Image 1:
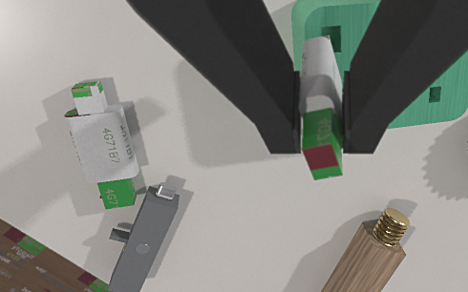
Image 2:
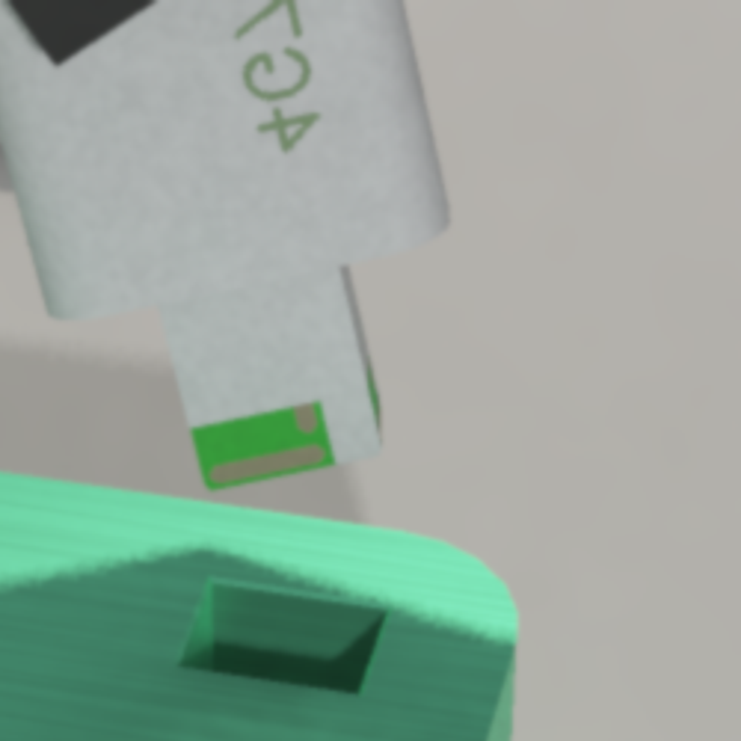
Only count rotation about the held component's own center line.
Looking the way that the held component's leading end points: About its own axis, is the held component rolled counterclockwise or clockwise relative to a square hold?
counterclockwise
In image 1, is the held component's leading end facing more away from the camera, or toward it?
away
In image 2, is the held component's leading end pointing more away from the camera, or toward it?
away
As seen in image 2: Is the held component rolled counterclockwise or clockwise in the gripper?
counterclockwise
